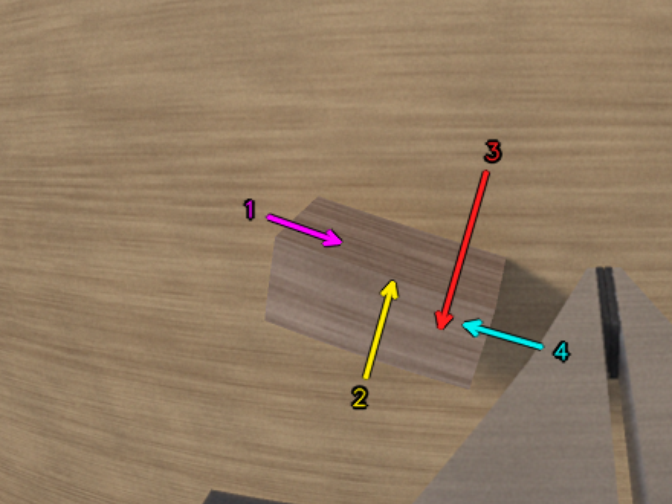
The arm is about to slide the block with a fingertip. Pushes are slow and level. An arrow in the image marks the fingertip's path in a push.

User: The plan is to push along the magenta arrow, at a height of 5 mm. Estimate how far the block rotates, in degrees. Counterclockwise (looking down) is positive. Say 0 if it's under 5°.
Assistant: 0
